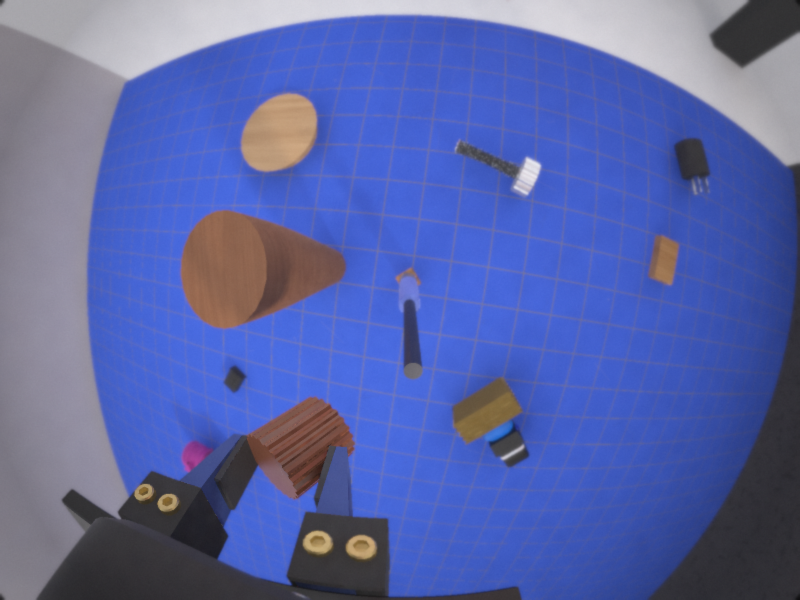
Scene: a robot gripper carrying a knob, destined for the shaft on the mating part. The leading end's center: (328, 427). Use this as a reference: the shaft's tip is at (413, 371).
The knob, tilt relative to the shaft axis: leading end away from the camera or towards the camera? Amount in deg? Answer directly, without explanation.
8° towards
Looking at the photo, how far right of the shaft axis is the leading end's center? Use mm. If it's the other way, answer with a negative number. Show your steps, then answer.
Leading end at (328, 427), shaft at (413, 371)
Gap along the axis ≈ 14.7 mm
Pushed straight on, it lands at (336, 400)
Its miss has a component of 71.4 px left
Scale that way ≈ 2.91 px/mm
Offset = 71.4 / 2.91 = 24.5 mm
Answer: -24.5
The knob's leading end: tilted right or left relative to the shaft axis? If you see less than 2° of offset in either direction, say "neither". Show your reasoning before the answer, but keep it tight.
Leading end at (328, 427)
20 mm back along its center line: (280, 461)
If it were straight, that would be at (313, 472)
The difference has a component of 37.8 px left
At about 3.51 px/mm, that's 37.8 / 3.51 = 10.8 mm
Its tail end leans asin(10.8 / 20) = 33° that way, so its leading end points right
Answer: right
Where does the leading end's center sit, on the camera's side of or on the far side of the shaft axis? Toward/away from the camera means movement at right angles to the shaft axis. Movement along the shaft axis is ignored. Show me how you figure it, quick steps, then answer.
Leading end at (328, 427), shaft at (413, 371)
Gap along the axis ≈ 14.7 mm
Pushed straight on, it lands at (336, 400)
Its miss has a component of 41.7 px away from the camera
Scale that way ≈ 2.37 px/mm
Offset = 41.7 / 2.37 = 17.6 mm
Answer: far side
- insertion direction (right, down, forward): [0.01, -0.30, 0.95]
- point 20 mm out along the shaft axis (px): (415, 407)
